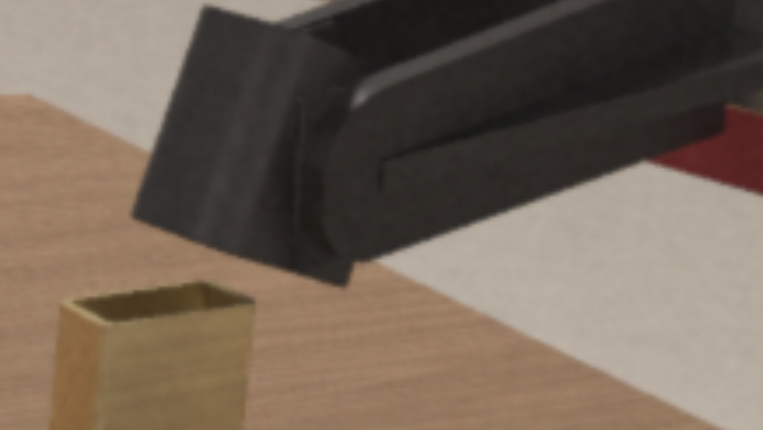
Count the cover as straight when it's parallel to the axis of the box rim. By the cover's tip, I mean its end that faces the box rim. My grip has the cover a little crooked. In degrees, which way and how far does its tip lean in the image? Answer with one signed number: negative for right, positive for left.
13°

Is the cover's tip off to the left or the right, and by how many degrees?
The left, 13°

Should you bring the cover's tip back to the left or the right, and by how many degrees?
The right, 13°

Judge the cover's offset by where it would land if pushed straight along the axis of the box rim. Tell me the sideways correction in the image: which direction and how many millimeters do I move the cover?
Left, 7.1 mm

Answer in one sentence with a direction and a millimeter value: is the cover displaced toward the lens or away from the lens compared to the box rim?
It is displaced 4.4 mm away from the lens.

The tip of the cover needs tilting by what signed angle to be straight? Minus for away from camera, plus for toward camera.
-14°
